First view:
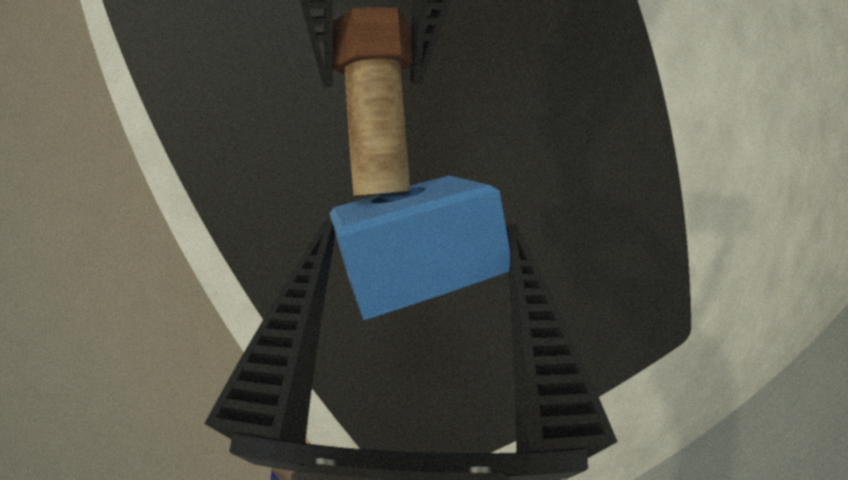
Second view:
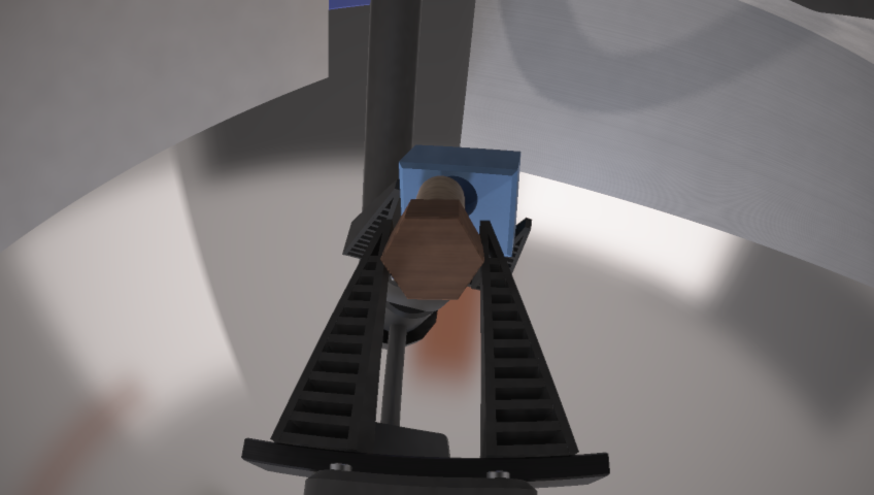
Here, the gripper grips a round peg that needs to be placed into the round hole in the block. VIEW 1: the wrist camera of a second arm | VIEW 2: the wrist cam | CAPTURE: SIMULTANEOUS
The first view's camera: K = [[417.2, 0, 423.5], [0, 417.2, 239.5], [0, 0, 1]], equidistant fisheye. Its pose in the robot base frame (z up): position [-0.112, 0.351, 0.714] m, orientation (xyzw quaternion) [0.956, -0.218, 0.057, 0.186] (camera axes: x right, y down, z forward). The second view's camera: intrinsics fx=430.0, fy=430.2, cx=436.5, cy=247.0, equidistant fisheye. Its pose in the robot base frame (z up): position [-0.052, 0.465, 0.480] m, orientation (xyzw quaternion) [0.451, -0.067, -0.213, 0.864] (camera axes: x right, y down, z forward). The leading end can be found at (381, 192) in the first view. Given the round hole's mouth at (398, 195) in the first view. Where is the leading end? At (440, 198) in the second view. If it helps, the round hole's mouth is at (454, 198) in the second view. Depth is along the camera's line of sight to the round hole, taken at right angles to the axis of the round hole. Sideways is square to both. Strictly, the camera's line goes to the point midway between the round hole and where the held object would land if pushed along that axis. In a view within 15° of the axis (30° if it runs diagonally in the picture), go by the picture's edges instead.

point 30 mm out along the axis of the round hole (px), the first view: (378, 113)
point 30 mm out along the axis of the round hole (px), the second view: (438, 229)
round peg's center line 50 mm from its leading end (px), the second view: (434, 241)
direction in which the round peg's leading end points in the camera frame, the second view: [0.05, -0.38, 0.92]
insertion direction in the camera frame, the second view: [0.23, -0.48, 0.85]
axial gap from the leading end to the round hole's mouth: 2 mm
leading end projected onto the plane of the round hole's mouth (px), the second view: (441, 196)
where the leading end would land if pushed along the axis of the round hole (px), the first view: (383, 199)

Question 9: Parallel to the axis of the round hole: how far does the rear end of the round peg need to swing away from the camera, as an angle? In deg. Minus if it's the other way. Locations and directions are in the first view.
-9

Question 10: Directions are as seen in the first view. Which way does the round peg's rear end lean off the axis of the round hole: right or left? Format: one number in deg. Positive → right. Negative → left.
9

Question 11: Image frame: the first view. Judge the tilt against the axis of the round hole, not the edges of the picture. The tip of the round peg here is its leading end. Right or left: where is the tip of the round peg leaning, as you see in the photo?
left
